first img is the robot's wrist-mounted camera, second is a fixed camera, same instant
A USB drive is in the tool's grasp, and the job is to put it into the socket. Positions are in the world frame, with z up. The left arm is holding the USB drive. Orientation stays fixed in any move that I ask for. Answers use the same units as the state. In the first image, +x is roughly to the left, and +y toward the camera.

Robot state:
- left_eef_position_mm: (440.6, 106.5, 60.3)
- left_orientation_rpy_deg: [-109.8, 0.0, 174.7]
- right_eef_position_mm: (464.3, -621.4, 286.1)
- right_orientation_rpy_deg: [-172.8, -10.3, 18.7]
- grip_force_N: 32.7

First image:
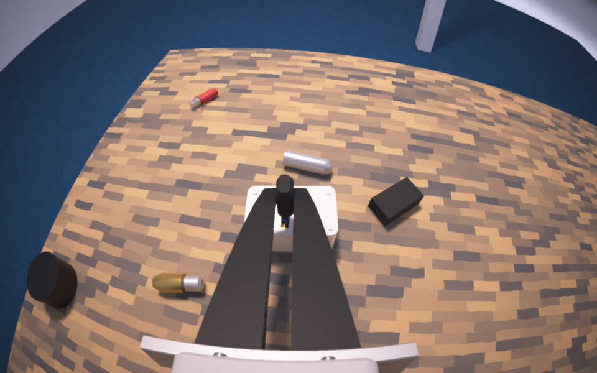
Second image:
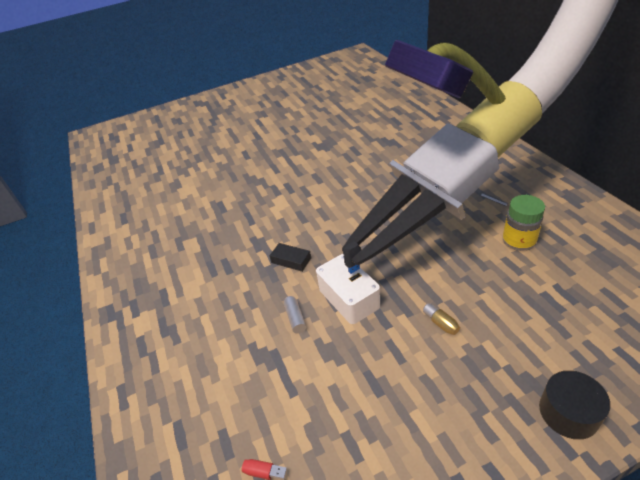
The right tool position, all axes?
(464.3, -621.4, 286.1)

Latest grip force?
32.7 N
